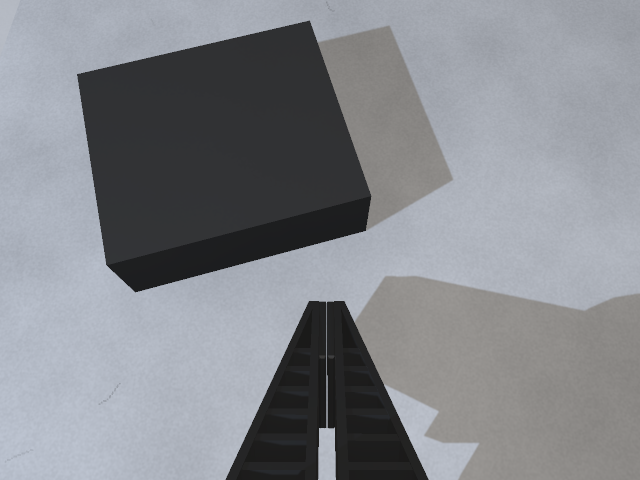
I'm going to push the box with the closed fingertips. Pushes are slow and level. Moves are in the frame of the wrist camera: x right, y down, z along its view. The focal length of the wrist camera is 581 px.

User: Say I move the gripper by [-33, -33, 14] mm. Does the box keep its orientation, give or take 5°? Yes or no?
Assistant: No
